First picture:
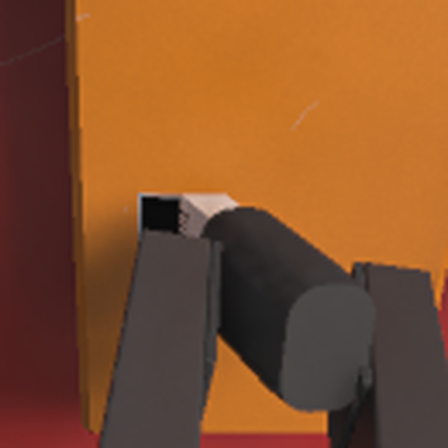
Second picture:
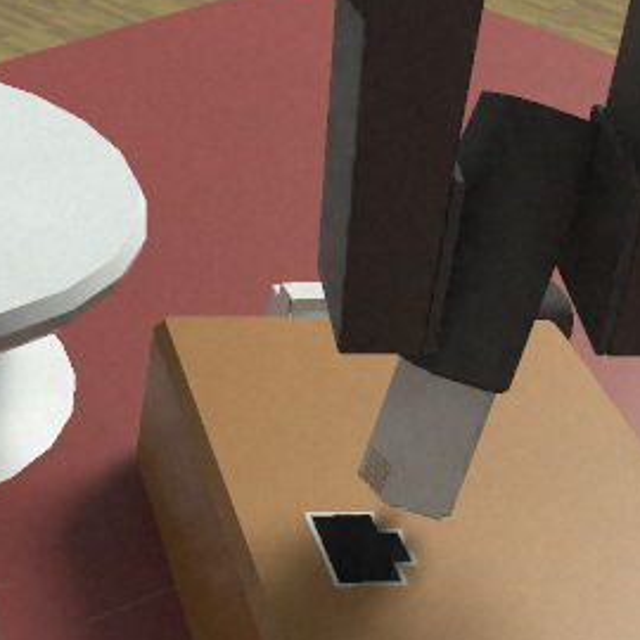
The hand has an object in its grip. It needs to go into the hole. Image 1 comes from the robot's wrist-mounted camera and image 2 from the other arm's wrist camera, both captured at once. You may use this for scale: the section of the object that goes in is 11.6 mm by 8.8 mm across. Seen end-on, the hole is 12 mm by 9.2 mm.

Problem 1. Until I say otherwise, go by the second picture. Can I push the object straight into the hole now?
No. Swing the object's tail end 8° left and 24° towards the camera, pivoting on its leading end. Roll it 6° counterclockwise, as seen from its tail end. Shift the object 3 mm left and 5 mm towards the camera. Then slide it straight in.
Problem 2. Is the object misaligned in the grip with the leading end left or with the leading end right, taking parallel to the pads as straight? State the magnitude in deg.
Left, 18°
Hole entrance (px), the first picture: (164, 230)
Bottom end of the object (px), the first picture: (199, 233)
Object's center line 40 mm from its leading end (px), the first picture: (311, 334)
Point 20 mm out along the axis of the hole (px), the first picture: (167, 318)
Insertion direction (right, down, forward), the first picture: [-0.08, -0.66, 0.74]
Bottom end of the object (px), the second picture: (397, 498)
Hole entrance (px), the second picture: (355, 548)
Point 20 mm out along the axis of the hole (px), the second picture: (388, 393)
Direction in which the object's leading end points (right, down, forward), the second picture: [-0.32, 0.94, 0.14]
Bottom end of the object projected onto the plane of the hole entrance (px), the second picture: (389, 531)
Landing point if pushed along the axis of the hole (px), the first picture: (198, 214)
